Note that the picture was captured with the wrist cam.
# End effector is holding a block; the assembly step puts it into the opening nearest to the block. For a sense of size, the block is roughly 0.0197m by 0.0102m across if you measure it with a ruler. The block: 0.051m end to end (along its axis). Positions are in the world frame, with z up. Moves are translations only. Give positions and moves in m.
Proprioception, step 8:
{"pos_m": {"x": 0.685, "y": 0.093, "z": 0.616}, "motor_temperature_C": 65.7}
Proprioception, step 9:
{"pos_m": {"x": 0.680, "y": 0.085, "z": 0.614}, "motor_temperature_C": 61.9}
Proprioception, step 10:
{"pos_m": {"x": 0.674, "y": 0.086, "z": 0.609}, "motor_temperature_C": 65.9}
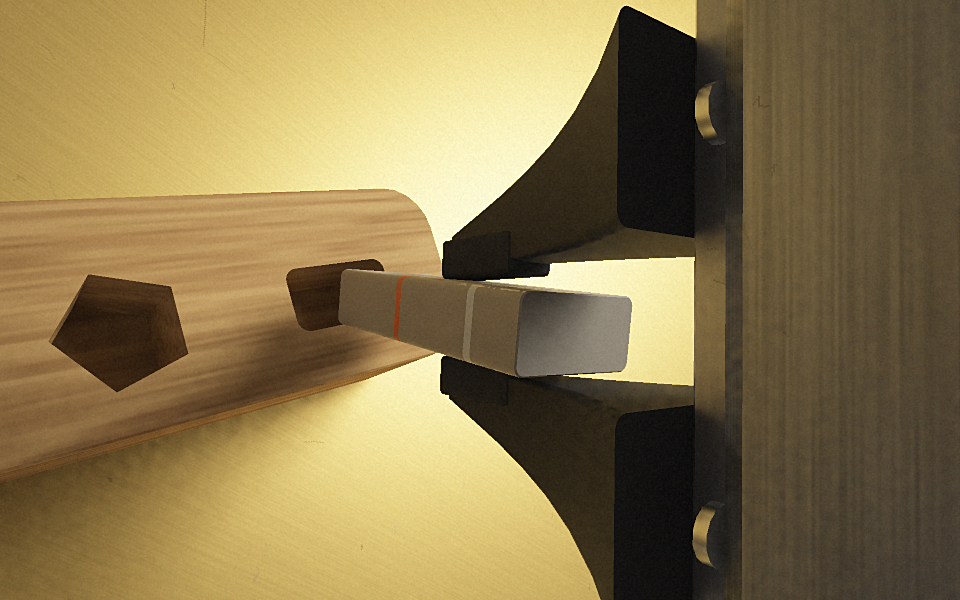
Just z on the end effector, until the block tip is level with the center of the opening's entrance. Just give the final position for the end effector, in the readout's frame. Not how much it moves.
{"x": 0.674, "y": 0.086, "z": 0.600}
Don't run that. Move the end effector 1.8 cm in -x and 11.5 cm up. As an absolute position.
{"x": 0.656, "y": 0.086, "z": 0.724}
